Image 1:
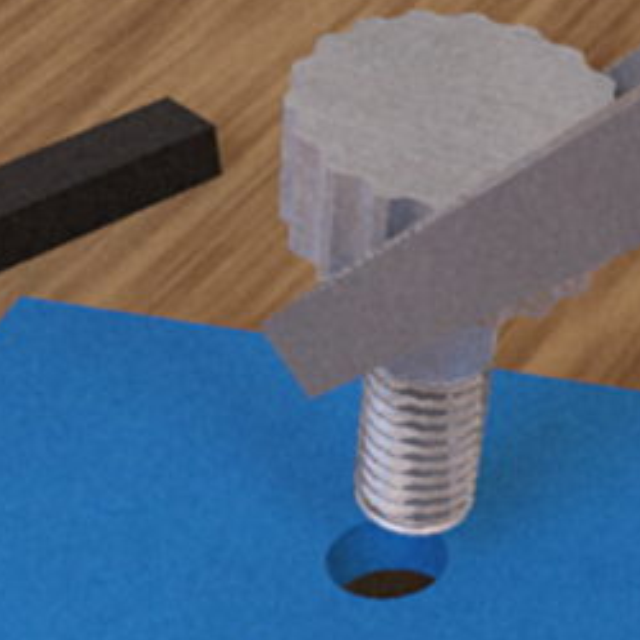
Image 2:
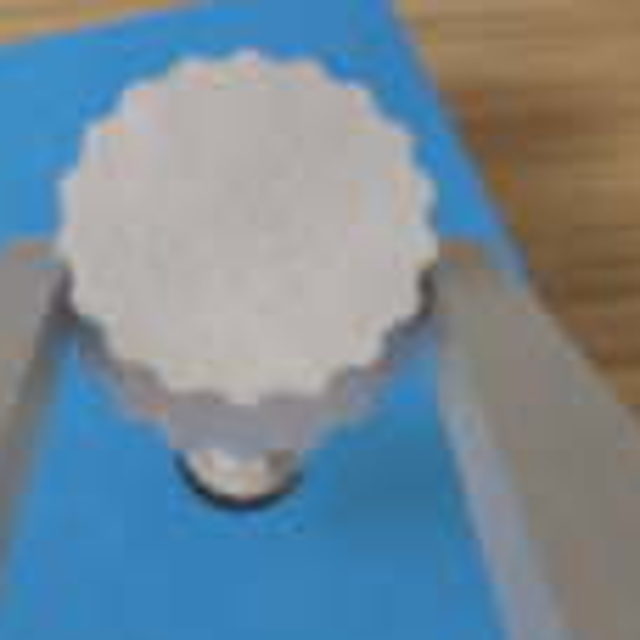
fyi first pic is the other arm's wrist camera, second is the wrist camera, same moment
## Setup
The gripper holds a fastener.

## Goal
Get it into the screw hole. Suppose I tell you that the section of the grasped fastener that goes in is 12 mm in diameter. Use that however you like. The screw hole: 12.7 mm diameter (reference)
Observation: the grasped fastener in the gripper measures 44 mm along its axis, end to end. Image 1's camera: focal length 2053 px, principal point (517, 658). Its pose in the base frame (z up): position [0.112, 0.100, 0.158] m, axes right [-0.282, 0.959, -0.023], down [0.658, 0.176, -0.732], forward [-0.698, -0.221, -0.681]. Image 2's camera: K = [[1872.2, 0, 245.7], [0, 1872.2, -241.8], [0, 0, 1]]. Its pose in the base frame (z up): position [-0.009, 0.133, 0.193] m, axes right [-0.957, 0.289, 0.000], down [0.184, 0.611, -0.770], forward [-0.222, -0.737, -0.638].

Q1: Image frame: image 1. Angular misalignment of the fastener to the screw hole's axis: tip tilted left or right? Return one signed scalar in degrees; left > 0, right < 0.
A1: 8

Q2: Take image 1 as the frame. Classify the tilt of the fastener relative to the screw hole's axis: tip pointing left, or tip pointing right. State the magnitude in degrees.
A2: Left, 8°

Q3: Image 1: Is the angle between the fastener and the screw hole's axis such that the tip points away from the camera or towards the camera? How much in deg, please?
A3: Away, 6°

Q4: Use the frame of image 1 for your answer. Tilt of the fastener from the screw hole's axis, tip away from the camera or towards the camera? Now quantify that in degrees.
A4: Away, 6°

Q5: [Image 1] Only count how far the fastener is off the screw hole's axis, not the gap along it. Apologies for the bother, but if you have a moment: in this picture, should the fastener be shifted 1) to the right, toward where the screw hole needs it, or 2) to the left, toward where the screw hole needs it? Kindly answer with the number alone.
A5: 2

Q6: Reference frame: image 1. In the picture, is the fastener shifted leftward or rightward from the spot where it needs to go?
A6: It's shifted rightward.

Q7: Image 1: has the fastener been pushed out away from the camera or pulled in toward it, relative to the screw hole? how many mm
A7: pulled in toward the camera, 2 mm

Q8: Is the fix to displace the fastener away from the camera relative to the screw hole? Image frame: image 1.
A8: Yes
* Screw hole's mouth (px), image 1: (387, 558)
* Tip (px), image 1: (413, 495)
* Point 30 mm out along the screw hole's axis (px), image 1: (365, 307)
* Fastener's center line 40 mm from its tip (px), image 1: (454, 152)
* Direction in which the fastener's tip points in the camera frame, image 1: [-0.12, 0.66, 0.74]
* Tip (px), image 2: (246, 434)
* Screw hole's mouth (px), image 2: (240, 451)
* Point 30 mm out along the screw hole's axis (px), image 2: (240, 269)
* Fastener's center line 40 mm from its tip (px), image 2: (246, 242)
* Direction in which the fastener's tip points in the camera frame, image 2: [0.00, 0.65, 0.76]
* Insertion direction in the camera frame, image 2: [0.00, 0.77, 0.64]
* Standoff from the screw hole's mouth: 9 mm
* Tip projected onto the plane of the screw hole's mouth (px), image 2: (246, 485)
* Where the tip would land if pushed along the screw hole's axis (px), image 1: (418, 567)
